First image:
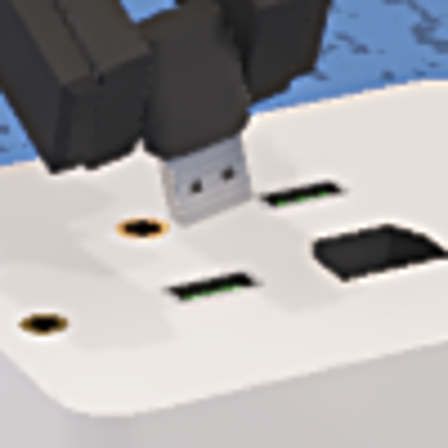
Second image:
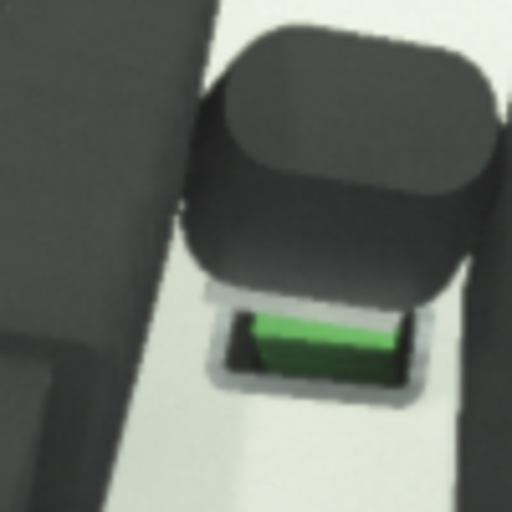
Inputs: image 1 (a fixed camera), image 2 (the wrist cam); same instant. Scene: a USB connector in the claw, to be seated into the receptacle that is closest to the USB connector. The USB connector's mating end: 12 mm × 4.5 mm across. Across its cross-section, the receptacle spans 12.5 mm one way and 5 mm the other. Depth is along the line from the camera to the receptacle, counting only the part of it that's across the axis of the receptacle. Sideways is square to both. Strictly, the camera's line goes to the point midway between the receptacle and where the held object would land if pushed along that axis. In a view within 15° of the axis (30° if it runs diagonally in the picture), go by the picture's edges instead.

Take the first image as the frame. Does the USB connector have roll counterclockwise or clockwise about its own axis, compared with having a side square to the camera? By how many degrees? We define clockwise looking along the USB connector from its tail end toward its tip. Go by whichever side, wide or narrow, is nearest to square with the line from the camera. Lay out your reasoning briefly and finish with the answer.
Across its tip, its midline runs from (175, 224) to (248, 194)
Square to the camera, that would run from (171, 217) to (252, 201)
So it's rolled about 22° counterclockwise
Final answer: 22° counterclockwise
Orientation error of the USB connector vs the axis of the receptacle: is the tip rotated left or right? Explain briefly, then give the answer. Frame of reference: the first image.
Tip at (212, 209)
30 mm back along its center line: (174, 23)
If it were straight, that would be at (210, 12)
The difference has a component of 36.2 px left
At about 7.14 px/mm, that's 36.2 / 7.14 = 5.1 mm
Its tail end leans asin(5.1 / 30) = 10° that way, so its tip points right
Final answer: Right
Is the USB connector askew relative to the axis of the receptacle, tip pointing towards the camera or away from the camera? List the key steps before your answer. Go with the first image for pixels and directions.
If it were straight, the USB connector would be seen about 66° from end-on
It's seen about 62° from end-on
Its tail end leans 66 - 62 = 4° towards the camera, so its tip points away from the camera
Final answer: Away
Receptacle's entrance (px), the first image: (212, 286)
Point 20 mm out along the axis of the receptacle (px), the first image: (211, 159)
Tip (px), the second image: (305, 281)
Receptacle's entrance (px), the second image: (321, 341)
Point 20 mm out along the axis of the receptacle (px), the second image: (292, 242)
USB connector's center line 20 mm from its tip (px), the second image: (340, 175)
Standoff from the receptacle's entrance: 12.3 mm
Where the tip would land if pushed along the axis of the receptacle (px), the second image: (322, 338)
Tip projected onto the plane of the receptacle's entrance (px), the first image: (212, 286)
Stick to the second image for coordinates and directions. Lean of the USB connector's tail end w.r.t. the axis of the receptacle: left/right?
Right
